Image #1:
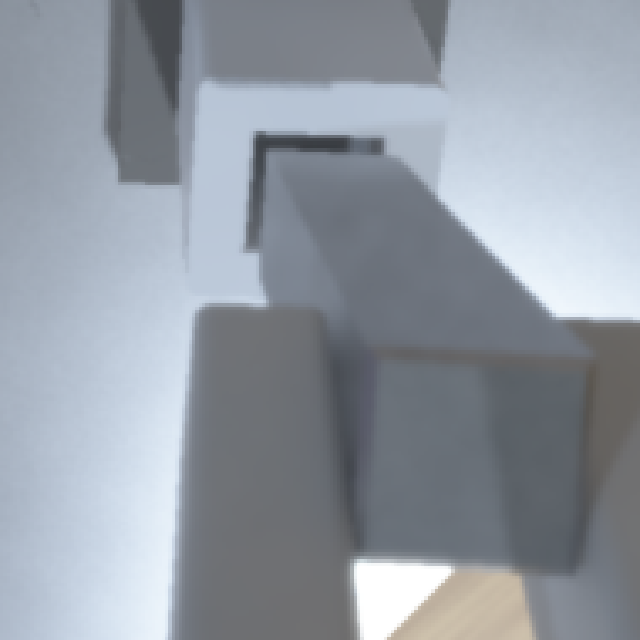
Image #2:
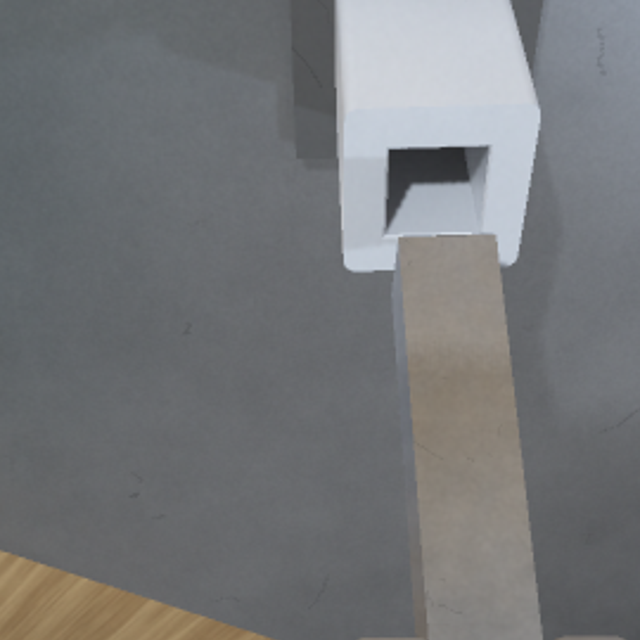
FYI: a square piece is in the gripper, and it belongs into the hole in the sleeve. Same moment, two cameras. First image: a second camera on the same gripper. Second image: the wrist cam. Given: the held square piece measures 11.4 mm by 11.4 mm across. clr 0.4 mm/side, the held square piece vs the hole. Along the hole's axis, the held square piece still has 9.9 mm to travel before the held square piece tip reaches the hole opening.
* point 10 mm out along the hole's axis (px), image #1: (324, 244)

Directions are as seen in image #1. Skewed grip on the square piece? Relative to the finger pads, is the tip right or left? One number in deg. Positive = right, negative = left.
2

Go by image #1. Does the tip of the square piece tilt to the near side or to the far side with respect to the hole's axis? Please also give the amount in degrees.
far side, 17°

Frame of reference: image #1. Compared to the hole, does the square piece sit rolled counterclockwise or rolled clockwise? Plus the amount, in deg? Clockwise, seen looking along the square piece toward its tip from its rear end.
clockwise, 1°
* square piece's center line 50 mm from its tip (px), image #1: (412, 361)

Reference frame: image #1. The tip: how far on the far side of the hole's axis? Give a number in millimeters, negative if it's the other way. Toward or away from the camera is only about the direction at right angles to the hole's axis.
-2.8

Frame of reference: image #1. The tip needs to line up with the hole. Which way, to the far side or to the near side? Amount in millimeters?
far side, 2.8 mm
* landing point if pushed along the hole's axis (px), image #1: (316, 167)
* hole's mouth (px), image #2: (435, 193)
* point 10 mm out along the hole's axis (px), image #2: (443, 242)
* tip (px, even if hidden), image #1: (326, 215)

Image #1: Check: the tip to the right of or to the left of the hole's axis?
right

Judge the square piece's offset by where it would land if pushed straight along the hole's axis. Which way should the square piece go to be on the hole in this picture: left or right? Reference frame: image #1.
left
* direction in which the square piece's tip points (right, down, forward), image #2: [-0.03, -0.94, 0.35]
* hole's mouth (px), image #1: (314, 194)
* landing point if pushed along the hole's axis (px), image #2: (434, 213)
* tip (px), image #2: (441, 261)
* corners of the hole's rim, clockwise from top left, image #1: (254, 133), (385, 138), (372, 253), (244, 248)
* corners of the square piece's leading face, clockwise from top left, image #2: (402, 236), (490, 233), (477, 284), (396, 287)

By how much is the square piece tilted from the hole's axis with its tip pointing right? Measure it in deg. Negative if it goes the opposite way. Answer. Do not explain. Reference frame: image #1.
-4

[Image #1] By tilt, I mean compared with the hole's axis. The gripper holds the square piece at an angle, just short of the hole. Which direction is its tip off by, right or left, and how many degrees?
Left, 4 degrees

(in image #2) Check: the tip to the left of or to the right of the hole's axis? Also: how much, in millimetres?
left, 0.5 mm
